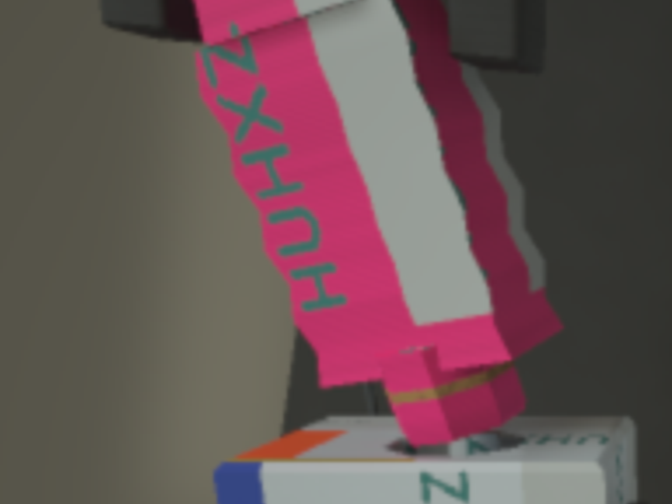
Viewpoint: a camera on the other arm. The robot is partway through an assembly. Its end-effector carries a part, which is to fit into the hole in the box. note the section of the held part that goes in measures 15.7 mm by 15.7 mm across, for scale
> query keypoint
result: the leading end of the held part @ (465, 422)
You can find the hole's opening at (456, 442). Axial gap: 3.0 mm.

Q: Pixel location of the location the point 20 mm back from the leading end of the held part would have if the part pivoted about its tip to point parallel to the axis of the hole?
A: (452, 264)
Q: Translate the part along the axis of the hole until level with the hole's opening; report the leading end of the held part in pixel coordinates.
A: (467, 444)
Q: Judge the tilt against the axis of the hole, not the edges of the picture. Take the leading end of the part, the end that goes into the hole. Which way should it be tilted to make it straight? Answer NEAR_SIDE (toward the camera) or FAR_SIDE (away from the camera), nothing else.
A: NEAR_SIDE
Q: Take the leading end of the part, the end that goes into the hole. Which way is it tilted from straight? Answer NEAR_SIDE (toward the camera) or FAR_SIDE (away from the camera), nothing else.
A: FAR_SIDE
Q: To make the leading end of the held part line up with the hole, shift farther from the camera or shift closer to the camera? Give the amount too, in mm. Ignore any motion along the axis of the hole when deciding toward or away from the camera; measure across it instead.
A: Can't tell exactly from this view: probably between 4 mm closer and 7 mm farther. I'd look again from closer, or from another side.
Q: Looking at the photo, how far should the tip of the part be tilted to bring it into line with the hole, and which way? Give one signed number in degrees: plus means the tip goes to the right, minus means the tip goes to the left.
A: -14°
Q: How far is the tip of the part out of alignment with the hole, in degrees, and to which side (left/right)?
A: 14 degrees, right
